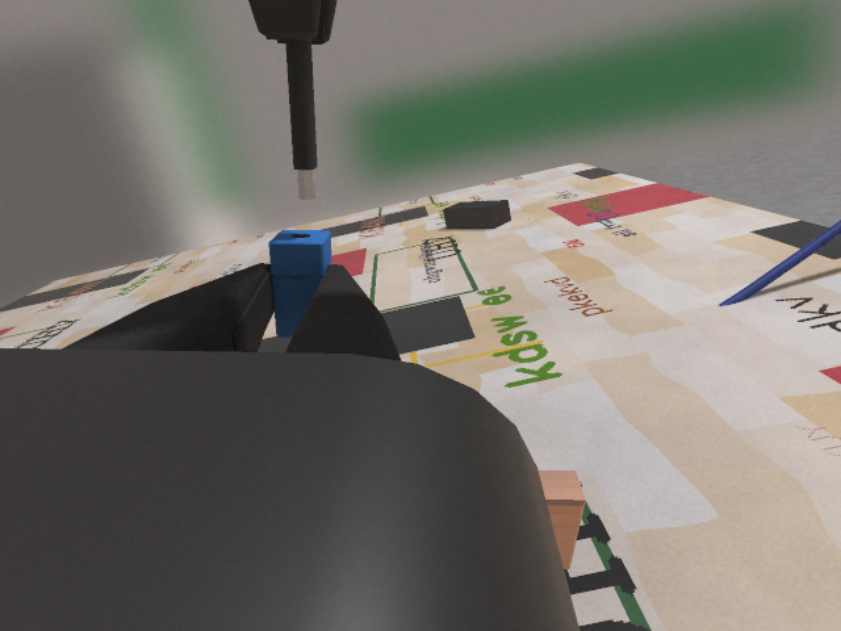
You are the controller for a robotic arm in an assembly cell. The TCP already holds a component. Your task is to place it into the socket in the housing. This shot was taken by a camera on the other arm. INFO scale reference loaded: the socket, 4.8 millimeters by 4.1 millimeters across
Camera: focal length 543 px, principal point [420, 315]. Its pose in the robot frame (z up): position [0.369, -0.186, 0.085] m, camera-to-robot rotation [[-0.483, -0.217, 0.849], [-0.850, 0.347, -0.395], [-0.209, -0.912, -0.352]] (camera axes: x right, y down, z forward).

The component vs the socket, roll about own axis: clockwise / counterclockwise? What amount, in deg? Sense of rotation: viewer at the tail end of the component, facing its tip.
Unclear from this view: somewhere between 29° clockwise and 6° counterclockwise. A closer look or another angle would help.

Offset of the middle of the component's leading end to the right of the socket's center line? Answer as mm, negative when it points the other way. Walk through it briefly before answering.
Tip at [307, 198], socket at [300, 235]
Gap along the axis ≈ 9.1 mm
Pushed straight in, it lands at [309, 236]
Its miss has a component of 8.6 px right
Scale that way ≈ 4.17 px/mm
Offset = 8.6 / 4.17 = 2.1 mm
Answer: 2.1

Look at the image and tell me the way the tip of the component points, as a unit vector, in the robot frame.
[0.12, 0.19, -0.97]

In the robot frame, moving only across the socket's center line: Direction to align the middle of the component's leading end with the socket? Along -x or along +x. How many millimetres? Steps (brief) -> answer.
Move right ≈ -2.1 mm, along [-0.29, -0.93, -0.22]
Move to the far side ≈ 0.6 mm, along [0.95, -0.31, 0.05]
x: -2.1 × -0.29 + 0.6 × 0.95 = 1.2 mm
Answer: +x, 1.2 mm

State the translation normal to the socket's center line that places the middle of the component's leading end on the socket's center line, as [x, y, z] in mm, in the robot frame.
[1.1, 1.7, 0.5]

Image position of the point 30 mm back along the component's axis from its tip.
[299, 59]

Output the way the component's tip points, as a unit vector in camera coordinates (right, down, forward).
[-0.02, 0.93, 0.37]

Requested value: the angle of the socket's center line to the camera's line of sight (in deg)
77°

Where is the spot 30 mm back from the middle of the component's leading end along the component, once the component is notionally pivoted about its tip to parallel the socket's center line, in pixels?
[299, 59]
